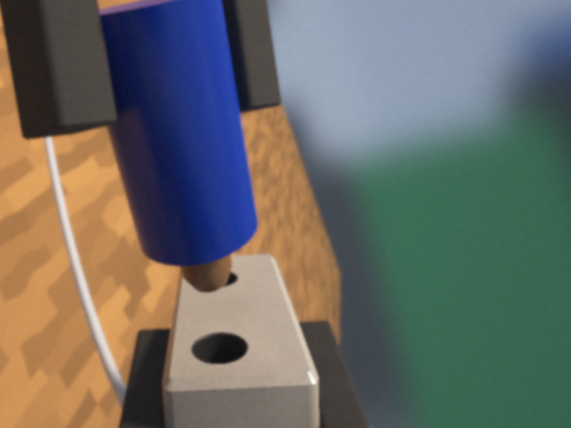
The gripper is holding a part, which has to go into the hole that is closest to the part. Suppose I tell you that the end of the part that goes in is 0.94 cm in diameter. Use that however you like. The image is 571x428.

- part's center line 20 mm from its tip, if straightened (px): x=203, y=174
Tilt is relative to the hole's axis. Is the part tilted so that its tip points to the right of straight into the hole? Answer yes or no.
yes
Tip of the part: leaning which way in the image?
Right
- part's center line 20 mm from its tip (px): x=188, y=184
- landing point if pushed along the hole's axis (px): x=213, y=343
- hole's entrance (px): x=219, y=347
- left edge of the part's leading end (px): x=192, y=284
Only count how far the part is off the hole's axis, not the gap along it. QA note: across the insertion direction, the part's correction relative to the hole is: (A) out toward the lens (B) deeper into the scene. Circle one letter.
A
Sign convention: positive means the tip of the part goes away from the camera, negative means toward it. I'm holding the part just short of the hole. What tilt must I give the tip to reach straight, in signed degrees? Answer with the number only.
-13
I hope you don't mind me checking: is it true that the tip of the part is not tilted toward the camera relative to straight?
Yes
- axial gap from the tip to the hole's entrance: 12 mm
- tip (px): x=209, y=281
